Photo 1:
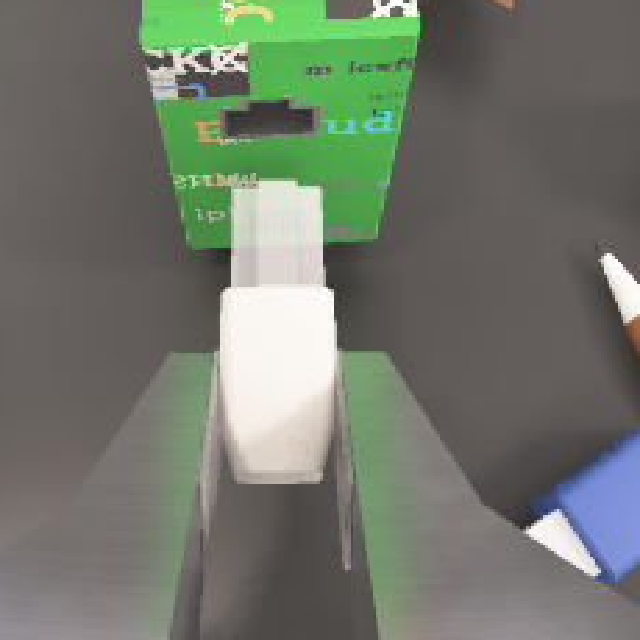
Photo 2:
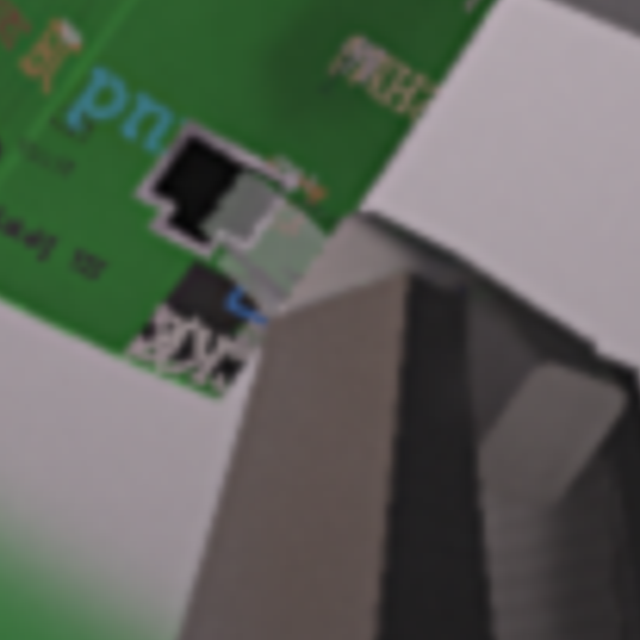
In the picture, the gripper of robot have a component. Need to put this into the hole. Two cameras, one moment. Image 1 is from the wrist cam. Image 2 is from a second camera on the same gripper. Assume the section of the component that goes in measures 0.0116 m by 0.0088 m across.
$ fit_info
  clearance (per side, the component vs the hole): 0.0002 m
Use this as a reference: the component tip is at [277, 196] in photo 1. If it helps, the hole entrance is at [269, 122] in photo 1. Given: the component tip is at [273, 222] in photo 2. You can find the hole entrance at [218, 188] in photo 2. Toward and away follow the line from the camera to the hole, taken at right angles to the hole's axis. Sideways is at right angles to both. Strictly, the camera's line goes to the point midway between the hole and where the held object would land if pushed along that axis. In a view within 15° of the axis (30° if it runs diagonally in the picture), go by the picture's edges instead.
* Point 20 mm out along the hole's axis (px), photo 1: [276, 256]
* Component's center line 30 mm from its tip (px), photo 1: [277, 417]
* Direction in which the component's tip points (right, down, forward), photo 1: [0.01, -0.85, 0.53]
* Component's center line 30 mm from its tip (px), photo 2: [477, 388]
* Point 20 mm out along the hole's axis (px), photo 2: [318, 281]
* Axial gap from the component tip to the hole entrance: 10.9 mm
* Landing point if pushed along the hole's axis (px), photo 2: [221, 175]
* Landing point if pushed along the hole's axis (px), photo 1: [273, 126]
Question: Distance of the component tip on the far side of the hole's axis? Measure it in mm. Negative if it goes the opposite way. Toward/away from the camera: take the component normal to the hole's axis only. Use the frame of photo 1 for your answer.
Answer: 1.3
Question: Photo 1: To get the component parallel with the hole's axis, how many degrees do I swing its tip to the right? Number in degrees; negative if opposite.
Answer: -2
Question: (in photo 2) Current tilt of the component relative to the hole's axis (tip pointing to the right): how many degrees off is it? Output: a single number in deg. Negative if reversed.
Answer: -1
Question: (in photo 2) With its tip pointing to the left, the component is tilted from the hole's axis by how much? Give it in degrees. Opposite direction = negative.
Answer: 1
